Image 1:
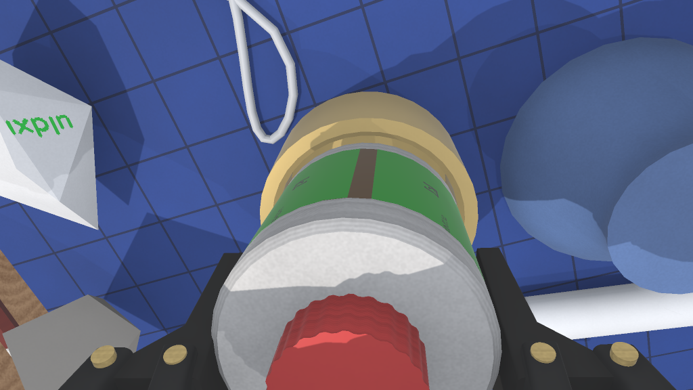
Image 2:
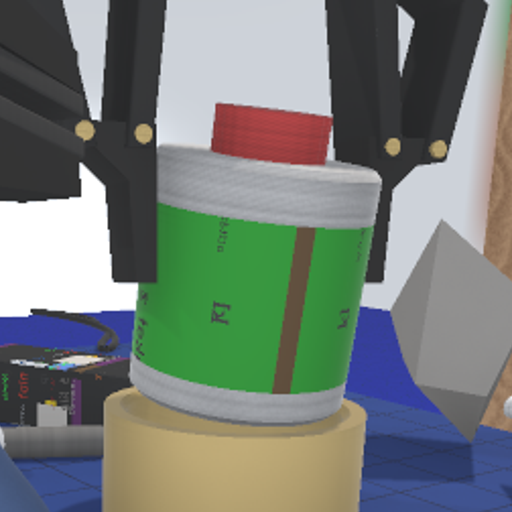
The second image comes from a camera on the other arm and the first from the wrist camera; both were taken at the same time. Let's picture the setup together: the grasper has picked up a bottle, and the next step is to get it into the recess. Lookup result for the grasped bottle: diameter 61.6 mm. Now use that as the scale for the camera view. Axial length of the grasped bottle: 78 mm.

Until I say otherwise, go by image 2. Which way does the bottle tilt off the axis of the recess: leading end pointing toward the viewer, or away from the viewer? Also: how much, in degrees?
5° away
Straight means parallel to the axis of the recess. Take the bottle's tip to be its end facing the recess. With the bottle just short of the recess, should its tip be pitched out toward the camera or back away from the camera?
Out toward the camera
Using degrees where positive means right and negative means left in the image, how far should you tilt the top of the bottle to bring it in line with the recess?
-5°
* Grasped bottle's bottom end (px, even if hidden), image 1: [367, 229]
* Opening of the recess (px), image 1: [367, 223]
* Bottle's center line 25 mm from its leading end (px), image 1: [363, 264]
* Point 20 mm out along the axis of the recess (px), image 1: [367, 255]
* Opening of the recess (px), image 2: [234, 405]
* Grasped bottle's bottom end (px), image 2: [234, 393]
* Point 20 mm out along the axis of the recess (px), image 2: [238, 336]
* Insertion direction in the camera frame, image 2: [-0.03, 0.96, 0.27]
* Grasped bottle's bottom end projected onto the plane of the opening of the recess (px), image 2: [234, 405]
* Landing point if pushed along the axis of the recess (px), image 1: [367, 224]
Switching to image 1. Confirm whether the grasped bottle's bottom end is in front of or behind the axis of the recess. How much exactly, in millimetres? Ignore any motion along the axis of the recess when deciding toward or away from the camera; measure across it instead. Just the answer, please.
0.5 mm behind
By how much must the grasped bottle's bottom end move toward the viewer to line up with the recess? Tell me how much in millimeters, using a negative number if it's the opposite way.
+0.5
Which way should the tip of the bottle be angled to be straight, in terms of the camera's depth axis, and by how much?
Toward the camera, 6°
